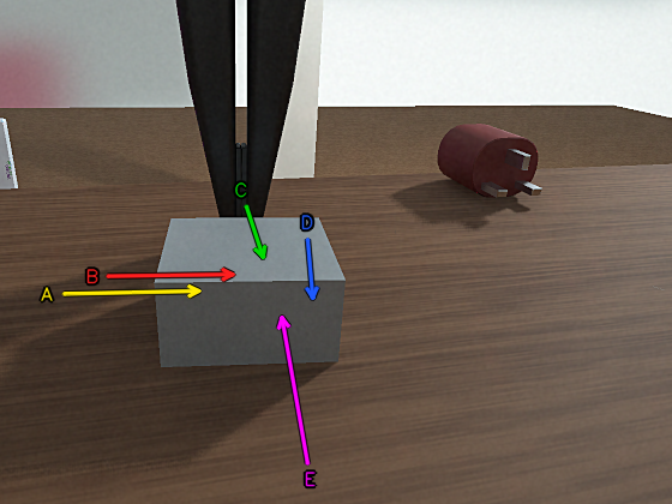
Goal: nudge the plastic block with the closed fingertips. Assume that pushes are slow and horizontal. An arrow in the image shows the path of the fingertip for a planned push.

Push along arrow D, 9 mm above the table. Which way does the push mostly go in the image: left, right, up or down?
down

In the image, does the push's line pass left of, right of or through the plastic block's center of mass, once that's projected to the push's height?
Right of it

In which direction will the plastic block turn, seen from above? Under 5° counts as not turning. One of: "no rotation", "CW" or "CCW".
CW
